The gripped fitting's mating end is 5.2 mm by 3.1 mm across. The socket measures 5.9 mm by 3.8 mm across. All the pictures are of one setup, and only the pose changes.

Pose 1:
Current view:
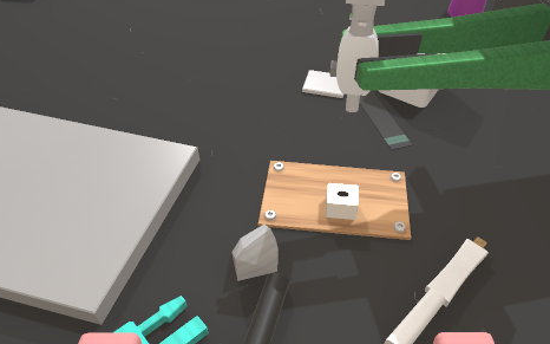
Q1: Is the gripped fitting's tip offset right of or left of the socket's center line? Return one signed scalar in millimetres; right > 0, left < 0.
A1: -1.8
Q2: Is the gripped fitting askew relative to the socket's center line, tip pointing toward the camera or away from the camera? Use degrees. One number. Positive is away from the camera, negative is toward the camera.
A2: 1
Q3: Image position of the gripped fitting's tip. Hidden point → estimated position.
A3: [351, 110]
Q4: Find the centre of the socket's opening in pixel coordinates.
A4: [343, 194]
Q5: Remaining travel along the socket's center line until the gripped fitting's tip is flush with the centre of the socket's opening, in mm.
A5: 51.6 mm

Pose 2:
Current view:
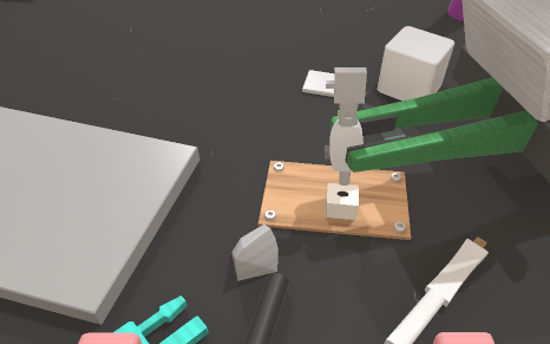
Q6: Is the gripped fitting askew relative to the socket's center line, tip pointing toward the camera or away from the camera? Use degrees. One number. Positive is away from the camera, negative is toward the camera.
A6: -7
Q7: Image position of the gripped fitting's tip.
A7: [344, 183]
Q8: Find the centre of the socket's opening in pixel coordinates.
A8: [343, 194]
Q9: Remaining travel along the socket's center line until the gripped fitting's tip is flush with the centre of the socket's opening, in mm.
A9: 6.3 mm

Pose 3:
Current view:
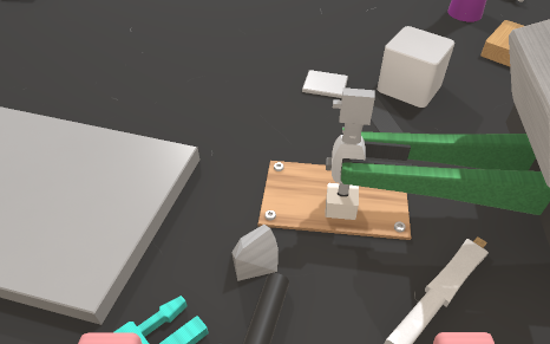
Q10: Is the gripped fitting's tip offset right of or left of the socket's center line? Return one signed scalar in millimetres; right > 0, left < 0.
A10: 0.0
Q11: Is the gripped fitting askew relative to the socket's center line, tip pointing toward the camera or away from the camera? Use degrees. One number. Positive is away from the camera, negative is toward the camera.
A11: 0
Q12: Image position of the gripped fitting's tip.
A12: [343, 192]
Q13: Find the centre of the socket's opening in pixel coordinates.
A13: [343, 194]
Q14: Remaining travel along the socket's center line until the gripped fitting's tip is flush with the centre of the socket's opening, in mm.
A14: 1.1 mm

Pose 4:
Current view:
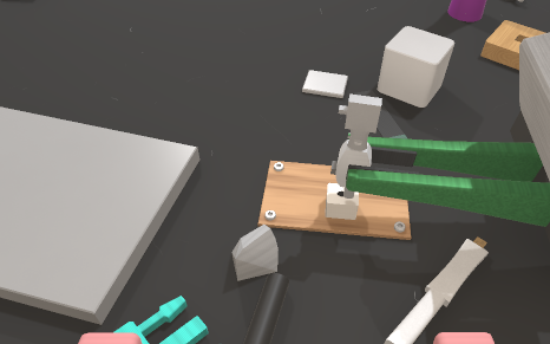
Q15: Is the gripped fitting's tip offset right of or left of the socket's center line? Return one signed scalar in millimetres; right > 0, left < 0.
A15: 2.8
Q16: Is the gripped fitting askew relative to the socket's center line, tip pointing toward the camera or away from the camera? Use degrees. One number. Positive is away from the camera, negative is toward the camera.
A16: 2
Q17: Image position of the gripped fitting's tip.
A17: [348, 196]
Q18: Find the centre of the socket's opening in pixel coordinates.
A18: [343, 194]
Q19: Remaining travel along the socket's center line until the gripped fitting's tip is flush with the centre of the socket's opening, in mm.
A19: 1.8 mm

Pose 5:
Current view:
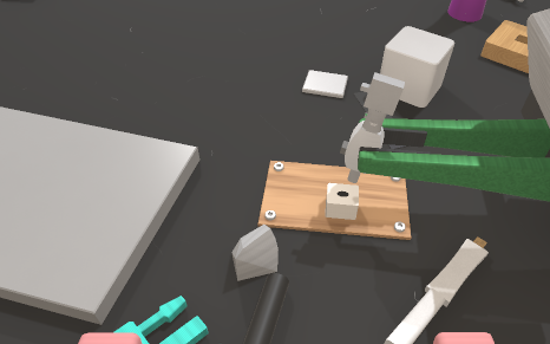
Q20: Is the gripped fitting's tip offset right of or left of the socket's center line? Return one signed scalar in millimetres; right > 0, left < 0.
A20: 3.4
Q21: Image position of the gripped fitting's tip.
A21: [352, 180]
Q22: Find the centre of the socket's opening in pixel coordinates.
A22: [343, 194]
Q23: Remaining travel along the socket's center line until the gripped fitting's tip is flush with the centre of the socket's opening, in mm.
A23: 5.5 mm

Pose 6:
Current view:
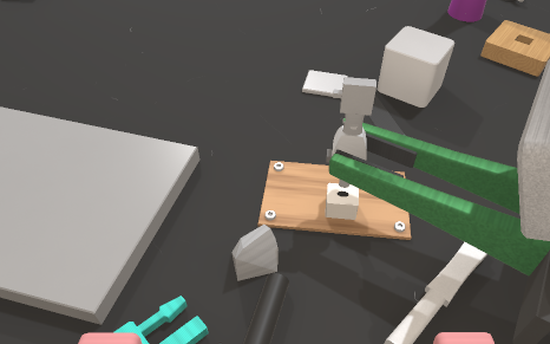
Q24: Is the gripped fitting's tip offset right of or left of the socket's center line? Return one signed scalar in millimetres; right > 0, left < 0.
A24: -0.2
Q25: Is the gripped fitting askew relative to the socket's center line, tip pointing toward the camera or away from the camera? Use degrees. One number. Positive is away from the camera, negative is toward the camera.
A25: 0
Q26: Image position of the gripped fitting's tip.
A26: [344, 185]
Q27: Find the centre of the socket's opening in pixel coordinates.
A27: [343, 194]
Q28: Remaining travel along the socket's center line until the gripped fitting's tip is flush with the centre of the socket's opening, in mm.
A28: 6.0 mm

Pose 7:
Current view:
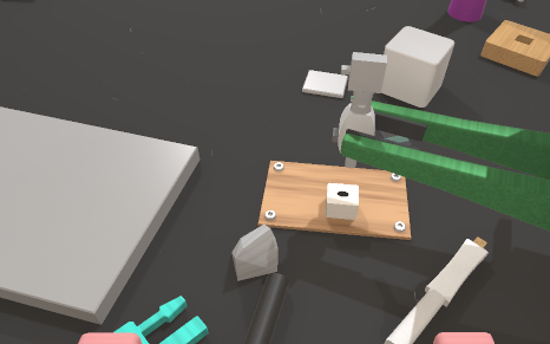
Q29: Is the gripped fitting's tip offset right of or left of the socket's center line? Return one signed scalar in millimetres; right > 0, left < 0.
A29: 1.3
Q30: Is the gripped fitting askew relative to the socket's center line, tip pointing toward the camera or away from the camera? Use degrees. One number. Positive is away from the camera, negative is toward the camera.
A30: 3
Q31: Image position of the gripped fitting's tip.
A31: [350, 165]
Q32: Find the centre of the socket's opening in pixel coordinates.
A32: [343, 194]
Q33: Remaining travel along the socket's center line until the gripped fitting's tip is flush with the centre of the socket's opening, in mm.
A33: 18.0 mm

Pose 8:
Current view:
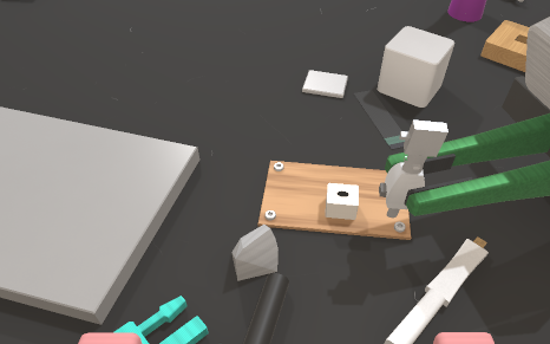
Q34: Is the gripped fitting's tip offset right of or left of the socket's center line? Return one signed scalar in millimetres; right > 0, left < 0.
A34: 25.1
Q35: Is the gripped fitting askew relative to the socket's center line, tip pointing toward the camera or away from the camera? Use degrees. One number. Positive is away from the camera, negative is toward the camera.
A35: 4
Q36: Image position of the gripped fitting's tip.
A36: [391, 215]
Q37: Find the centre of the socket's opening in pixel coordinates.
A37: [343, 194]
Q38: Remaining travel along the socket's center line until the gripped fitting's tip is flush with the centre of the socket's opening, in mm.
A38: 0.3 mm
